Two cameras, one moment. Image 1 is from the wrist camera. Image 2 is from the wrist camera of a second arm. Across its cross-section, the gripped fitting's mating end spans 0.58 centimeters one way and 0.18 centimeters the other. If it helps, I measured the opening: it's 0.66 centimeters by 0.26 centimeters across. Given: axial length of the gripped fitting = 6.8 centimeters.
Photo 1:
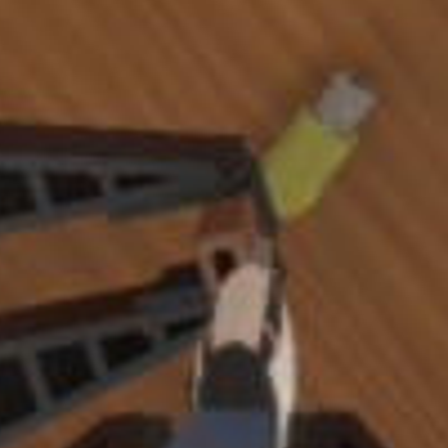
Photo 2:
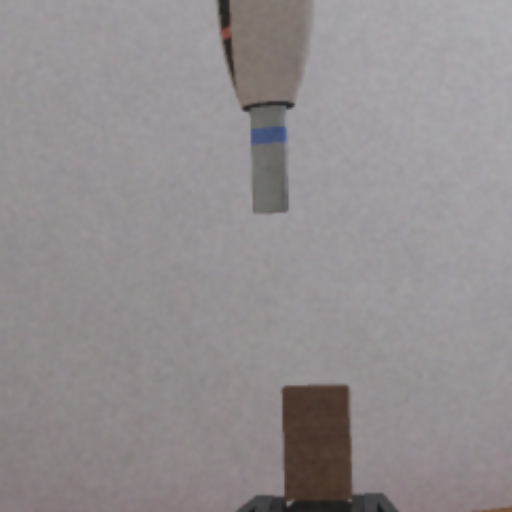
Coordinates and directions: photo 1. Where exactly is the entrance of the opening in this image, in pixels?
(228, 276)

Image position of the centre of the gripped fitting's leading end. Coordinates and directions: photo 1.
(265, 266)

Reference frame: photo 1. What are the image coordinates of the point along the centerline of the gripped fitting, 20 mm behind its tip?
(253, 331)

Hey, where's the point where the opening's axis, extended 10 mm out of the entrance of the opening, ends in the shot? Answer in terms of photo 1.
(221, 303)

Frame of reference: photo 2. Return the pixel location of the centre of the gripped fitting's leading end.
(270, 212)

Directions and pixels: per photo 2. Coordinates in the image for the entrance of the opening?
(316, 385)

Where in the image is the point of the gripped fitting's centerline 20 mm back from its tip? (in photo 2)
(267, 78)

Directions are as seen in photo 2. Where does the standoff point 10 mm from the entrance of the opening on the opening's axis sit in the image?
(314, 316)

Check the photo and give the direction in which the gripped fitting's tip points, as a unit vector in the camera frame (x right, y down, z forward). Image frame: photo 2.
[0.02, 1.00, 0.06]

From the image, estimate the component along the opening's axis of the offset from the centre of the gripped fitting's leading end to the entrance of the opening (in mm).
27

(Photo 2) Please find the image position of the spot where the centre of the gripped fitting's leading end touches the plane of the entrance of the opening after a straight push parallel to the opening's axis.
(275, 386)

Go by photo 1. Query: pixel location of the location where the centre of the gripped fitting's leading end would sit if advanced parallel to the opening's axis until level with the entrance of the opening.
(277, 198)

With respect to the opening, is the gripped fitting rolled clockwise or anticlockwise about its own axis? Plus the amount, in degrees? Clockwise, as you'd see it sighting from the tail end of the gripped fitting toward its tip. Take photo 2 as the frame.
14.9° clockwise

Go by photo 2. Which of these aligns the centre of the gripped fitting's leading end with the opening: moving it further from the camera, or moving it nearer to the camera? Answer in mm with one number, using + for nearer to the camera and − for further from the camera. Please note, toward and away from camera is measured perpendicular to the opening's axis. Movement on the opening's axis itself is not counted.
8

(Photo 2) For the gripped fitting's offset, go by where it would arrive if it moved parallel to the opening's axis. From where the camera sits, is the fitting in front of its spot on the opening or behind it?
behind

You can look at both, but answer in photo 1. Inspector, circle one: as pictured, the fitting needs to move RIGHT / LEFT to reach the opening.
Left

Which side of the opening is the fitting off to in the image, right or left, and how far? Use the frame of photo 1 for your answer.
Right, 3 mm
